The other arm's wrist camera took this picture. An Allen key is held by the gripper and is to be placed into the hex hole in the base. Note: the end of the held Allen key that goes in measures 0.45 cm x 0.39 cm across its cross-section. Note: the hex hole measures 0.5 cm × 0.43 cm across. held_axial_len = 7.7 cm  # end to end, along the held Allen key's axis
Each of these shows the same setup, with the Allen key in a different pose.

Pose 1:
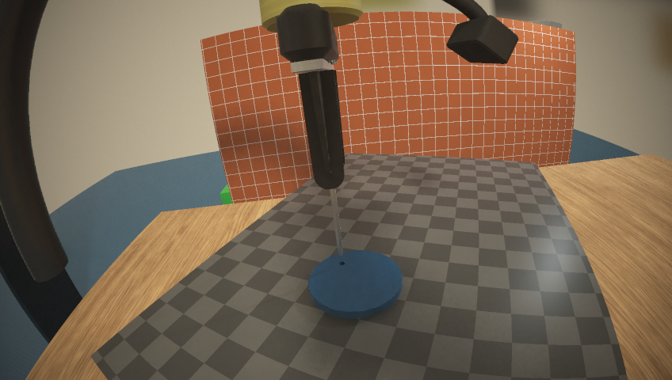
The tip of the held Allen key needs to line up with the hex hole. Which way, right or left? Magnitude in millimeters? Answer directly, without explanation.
0.0 mm
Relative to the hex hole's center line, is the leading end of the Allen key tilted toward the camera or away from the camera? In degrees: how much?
0.0°
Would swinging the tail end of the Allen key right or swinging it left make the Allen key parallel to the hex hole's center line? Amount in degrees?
0.0°
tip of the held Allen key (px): [340, 254]

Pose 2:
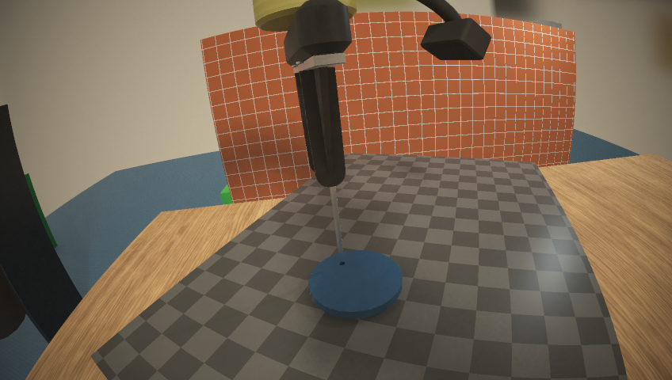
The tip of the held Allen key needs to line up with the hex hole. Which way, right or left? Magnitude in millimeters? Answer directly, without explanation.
0.2 mm left
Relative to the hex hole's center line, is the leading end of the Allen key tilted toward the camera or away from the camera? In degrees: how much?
0.2° away
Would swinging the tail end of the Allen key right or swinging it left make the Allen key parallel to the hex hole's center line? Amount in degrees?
0.0°
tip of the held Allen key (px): [340, 252]

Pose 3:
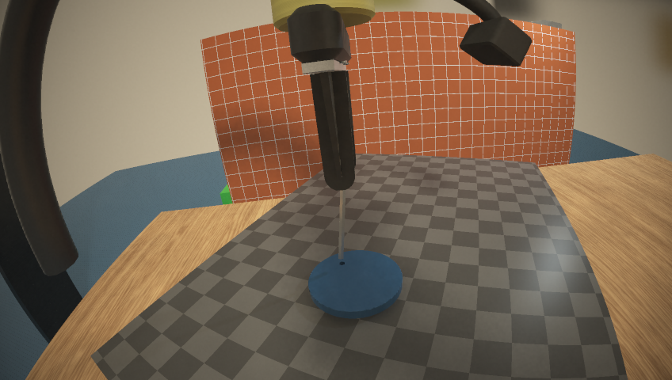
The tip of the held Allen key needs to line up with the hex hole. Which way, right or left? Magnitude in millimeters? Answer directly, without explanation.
0.3 mm right
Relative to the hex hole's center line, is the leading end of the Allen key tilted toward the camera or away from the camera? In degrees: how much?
2.2° toward
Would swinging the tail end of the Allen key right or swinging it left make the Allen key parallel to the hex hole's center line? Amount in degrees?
7.3° left
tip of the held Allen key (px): [340, 258]

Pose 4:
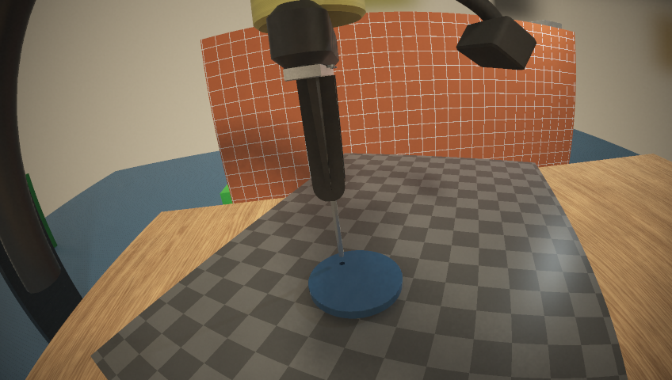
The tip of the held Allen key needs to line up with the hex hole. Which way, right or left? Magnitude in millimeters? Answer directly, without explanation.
0.4 mm left
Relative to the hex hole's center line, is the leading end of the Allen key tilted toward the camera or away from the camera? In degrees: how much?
10.6° away
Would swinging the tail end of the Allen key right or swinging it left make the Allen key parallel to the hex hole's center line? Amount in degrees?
1.0° right
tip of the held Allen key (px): [341, 255]

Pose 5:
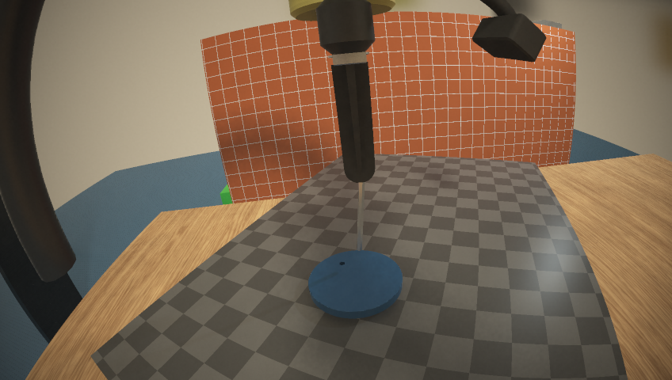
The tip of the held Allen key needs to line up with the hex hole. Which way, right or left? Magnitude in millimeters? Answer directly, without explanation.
15.1 mm left
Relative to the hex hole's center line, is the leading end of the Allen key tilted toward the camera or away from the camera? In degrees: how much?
0.3° away
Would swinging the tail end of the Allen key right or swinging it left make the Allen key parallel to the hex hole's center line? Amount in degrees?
5.9° left
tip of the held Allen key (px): [359, 249]

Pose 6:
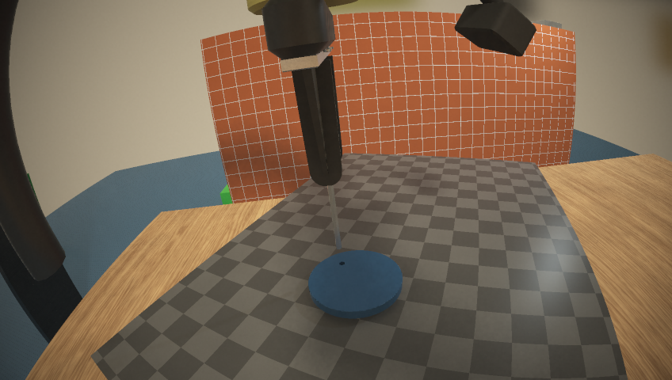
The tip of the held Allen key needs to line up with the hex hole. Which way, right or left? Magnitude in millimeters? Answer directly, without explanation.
0.8 mm right
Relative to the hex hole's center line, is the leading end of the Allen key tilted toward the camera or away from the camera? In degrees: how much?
7.4° away
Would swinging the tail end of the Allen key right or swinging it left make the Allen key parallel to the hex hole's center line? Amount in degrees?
0.7° right
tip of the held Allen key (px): [339, 247]

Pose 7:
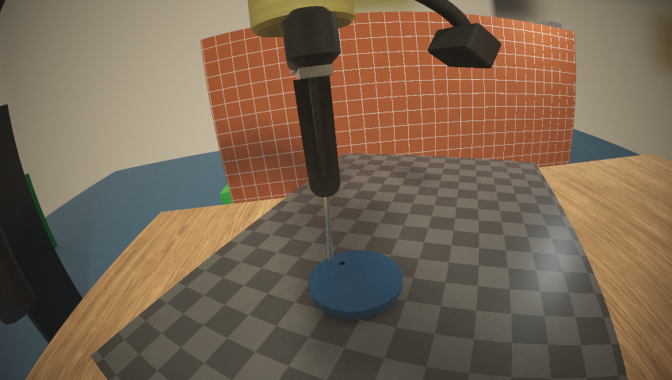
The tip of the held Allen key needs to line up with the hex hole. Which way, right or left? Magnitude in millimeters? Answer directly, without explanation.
9.0 mm right
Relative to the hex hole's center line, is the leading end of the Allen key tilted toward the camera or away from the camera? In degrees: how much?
3.3° away
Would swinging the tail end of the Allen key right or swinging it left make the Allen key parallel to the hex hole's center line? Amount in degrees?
4.4° left
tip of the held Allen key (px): [330, 258]

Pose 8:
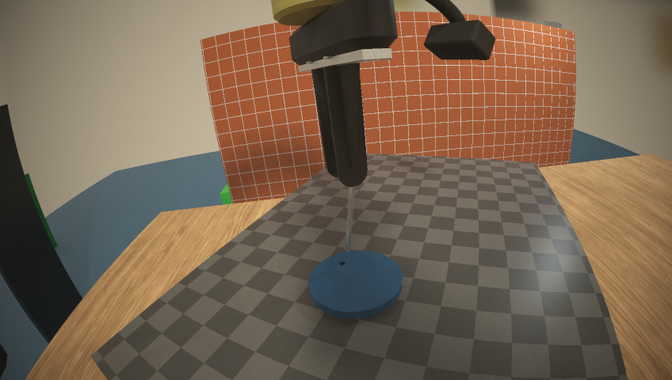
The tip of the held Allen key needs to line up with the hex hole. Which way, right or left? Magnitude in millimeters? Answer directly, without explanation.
5.7 mm left
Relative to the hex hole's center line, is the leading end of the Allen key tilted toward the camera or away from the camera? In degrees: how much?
3.7° away
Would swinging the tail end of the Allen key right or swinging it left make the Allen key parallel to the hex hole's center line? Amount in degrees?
8.0° left
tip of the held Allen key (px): [347, 250]
